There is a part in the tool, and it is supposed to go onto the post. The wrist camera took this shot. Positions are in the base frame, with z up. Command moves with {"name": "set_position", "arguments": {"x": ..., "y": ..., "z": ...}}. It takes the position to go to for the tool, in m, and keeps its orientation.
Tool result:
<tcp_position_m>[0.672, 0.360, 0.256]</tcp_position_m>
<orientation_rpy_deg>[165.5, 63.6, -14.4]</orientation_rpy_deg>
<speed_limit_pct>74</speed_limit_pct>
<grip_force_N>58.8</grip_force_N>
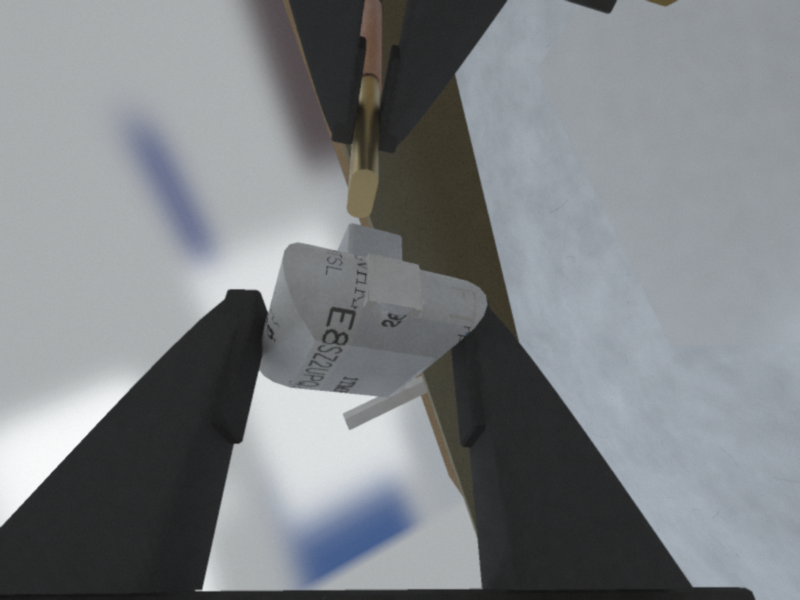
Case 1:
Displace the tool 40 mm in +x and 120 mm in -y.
{"name": "set_position", "arguments": {"x": 0.712, "y": 0.240, "z": 0.256}}
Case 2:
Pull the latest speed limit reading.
74%
